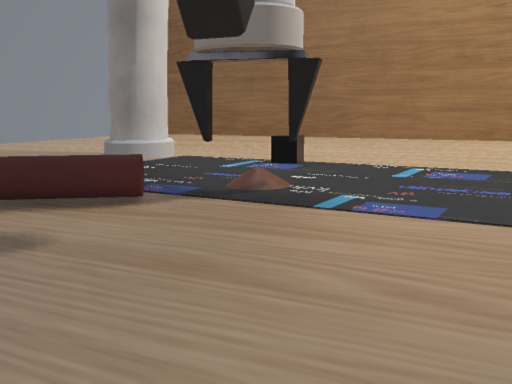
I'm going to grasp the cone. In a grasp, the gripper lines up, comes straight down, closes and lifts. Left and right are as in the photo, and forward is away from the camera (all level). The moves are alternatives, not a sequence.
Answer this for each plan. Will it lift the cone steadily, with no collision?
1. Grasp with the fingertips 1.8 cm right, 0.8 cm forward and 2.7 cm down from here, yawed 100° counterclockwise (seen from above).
No.
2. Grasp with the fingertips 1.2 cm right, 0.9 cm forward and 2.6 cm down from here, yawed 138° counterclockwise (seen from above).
No.
